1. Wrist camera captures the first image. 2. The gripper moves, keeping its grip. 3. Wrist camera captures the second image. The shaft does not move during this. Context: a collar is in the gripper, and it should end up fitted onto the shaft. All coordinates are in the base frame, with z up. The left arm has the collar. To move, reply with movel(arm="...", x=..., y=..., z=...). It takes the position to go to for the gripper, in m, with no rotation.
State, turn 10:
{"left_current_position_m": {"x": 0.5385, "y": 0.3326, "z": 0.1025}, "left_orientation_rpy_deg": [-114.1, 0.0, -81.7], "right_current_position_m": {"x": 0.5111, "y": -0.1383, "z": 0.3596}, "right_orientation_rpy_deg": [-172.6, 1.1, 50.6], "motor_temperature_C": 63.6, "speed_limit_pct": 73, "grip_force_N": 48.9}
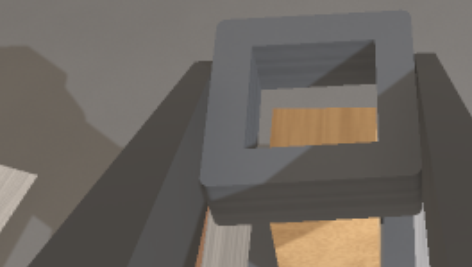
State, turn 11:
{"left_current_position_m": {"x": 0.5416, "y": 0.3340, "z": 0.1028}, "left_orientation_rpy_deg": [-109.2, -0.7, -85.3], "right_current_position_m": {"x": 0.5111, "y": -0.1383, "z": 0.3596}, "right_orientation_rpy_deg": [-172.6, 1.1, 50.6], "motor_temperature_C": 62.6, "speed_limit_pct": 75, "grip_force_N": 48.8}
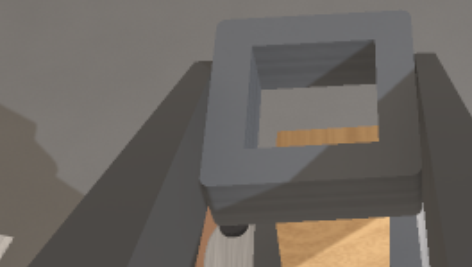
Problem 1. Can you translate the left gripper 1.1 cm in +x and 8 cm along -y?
movel(arm="left", x=0.5526, y=0.2540, z=0.1028)
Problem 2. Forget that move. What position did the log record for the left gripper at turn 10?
{"x": 0.5385, "y": 0.3326, "z": 0.1025}
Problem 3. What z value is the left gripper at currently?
0.1028
